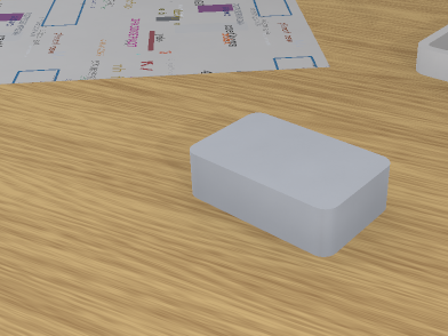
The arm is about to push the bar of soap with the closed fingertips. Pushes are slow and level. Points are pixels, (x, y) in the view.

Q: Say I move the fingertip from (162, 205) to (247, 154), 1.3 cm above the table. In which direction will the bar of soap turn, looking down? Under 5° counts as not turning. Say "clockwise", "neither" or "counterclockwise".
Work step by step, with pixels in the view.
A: In the view, it goes mostly right.
The center of mass is at (287, 177).
The push's line passes above the center of mass.
Pushing right, above the center of mass, turns it clockwise.
Answer: clockwise
